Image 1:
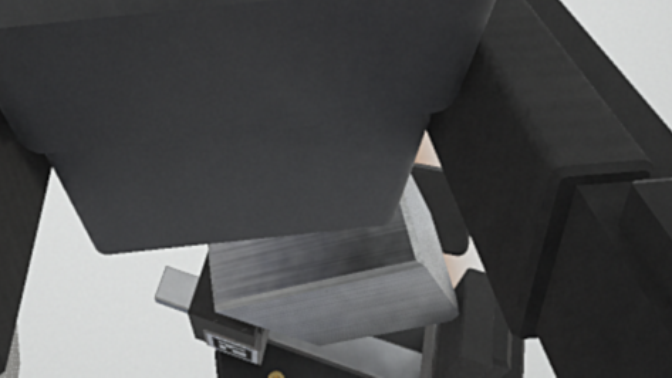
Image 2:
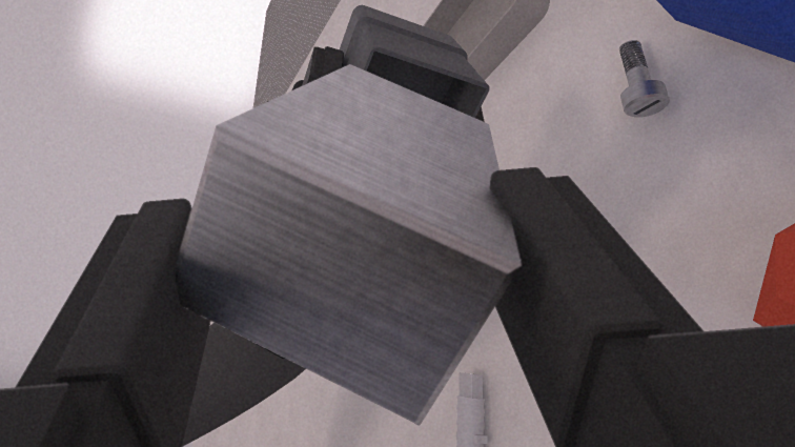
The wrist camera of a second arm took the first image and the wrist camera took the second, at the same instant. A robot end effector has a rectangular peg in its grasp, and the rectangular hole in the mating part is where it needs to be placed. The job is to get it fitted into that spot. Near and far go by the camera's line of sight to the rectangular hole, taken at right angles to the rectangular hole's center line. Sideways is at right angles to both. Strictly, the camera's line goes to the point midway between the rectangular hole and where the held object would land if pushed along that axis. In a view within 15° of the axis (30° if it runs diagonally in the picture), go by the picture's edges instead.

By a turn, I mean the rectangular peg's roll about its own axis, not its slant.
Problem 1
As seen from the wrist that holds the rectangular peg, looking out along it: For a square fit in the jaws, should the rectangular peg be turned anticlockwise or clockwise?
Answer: anticlockwise
